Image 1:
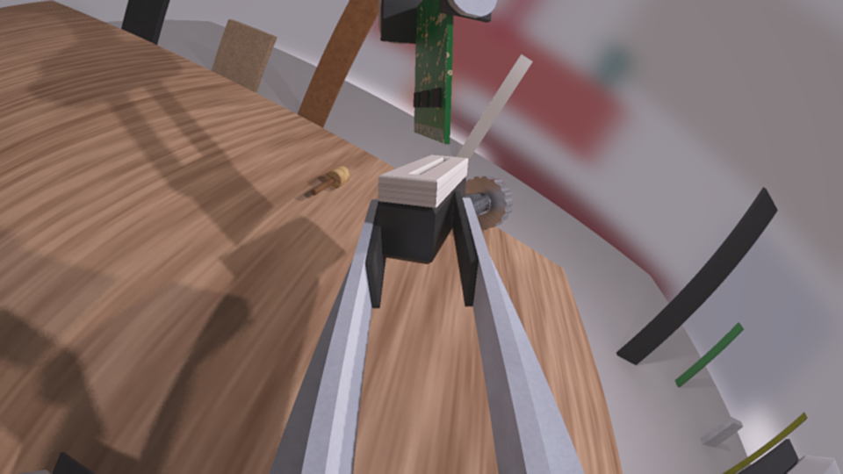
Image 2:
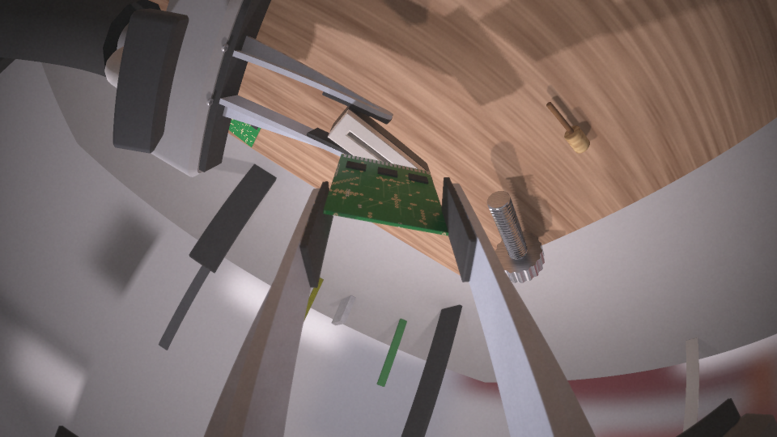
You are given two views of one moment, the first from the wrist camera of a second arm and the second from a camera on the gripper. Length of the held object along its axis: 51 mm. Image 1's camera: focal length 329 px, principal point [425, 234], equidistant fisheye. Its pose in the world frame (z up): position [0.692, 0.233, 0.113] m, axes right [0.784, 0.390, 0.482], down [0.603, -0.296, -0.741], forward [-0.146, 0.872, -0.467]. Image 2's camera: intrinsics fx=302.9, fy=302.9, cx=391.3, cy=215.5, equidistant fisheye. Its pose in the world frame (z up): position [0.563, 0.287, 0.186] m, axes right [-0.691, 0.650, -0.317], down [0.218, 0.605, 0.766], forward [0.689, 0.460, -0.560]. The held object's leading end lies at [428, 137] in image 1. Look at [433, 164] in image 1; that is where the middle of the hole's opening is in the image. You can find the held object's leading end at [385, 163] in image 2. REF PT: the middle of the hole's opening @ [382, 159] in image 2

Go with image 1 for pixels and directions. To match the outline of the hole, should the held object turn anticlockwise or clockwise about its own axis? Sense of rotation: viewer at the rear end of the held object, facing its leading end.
Clockwise
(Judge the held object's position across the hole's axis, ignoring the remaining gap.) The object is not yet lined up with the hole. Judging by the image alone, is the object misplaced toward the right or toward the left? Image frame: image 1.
Toward the left
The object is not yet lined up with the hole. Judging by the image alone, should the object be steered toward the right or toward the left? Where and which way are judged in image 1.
Toward the right
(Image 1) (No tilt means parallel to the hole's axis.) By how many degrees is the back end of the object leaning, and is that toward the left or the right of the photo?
2°, toward the left.
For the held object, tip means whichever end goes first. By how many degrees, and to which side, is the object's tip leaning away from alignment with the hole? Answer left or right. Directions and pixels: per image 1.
2 degrees, right
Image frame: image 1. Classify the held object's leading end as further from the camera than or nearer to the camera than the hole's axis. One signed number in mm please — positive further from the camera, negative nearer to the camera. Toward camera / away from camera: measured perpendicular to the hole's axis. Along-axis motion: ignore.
0.4
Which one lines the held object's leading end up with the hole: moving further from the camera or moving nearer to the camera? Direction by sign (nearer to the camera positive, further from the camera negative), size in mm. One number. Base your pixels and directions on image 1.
0.4
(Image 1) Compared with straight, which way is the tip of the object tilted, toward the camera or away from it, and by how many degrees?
Away from the camera, 2°
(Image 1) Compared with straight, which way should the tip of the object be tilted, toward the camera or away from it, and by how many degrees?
Toward the camera, 2°
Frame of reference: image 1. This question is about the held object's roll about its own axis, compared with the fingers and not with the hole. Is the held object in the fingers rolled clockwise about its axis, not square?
Yes
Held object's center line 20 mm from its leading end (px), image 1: [429, 78]
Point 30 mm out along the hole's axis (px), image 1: [438, 75]
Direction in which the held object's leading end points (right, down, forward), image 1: [-0.02, 0.93, 0.37]
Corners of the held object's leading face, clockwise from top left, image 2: [342, 153], [428, 171], [428, 174], [341, 156]
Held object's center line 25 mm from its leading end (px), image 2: [386, 187]
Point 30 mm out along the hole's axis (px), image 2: [384, 188]
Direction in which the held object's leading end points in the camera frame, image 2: [-0.03, -0.54, 0.84]
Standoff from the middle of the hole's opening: 9.1 mm
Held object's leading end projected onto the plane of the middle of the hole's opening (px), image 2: [385, 156]
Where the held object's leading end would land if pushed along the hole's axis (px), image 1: [427, 163]
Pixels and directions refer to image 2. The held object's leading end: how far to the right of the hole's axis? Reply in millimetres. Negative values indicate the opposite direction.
1.5
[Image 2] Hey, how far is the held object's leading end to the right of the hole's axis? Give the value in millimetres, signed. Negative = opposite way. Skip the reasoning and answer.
1.5
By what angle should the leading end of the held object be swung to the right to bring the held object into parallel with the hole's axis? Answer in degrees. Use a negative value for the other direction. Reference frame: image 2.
-1
